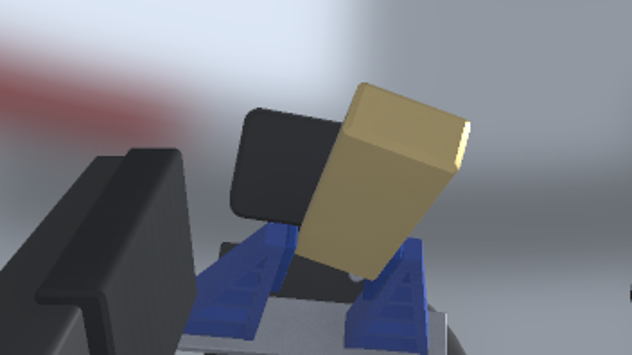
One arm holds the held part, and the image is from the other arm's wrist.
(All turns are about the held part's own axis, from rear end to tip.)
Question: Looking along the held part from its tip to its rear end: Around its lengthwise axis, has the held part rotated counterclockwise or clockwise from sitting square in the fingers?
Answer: Clockwise
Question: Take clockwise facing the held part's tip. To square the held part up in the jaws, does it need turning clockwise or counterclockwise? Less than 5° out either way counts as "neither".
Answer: Counterclockwise
